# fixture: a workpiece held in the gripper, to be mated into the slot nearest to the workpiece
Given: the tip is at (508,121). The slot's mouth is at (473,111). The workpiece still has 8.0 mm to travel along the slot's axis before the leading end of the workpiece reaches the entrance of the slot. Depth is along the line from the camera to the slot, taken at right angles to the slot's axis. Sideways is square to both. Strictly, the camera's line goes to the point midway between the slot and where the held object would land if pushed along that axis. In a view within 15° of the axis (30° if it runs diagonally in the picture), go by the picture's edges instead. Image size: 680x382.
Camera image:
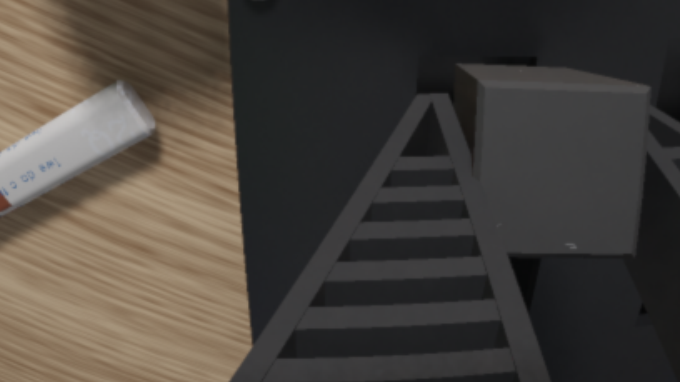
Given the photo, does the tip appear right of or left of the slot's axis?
Right

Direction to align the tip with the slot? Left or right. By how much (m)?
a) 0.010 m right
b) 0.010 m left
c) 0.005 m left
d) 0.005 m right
c

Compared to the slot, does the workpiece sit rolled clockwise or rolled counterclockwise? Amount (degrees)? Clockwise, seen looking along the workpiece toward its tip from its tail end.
0 degrees

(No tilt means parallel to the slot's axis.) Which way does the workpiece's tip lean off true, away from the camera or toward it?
Away
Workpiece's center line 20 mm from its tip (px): (526,139)
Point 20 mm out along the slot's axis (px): (497,168)
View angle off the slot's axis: 28 degrees
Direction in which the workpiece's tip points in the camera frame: [0.12, -0.07, 0.99]
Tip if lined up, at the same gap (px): (482,132)
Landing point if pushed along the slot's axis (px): (498,101)
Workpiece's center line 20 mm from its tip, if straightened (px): (539,184)
